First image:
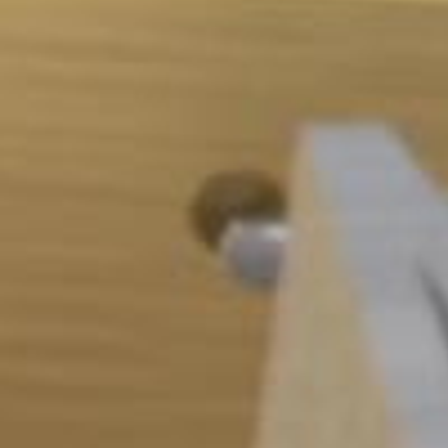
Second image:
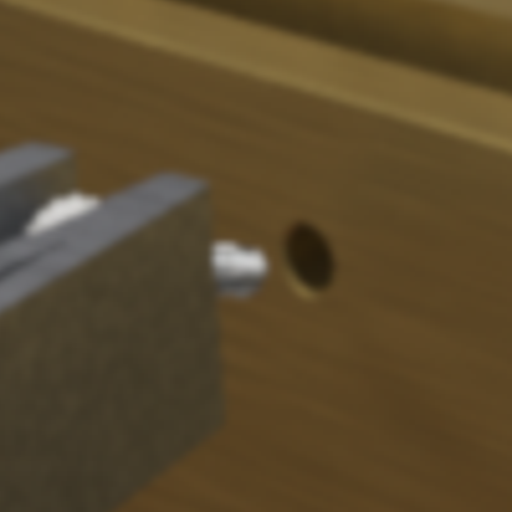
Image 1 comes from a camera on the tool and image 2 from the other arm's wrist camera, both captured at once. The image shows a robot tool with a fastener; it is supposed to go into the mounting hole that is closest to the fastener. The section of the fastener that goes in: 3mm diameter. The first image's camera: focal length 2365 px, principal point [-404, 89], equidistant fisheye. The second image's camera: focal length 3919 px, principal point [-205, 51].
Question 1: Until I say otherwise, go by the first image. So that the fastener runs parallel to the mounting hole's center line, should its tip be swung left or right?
right
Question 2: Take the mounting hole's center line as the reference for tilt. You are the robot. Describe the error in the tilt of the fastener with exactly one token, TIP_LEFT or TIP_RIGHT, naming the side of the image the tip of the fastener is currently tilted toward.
TIP_LEFT
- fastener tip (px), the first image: [250, 253]
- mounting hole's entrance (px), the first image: [240, 218]
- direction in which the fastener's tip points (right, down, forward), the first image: [-0.17, 0.00, 0.99]
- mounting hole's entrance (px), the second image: [307, 259]
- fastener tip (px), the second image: [245, 272]
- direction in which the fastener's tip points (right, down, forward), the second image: [0.55, 0.08, 0.83]
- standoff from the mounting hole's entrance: 5.1 mm
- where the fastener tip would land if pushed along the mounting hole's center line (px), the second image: [307, 255]
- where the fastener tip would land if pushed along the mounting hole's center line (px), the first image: [241, 212]
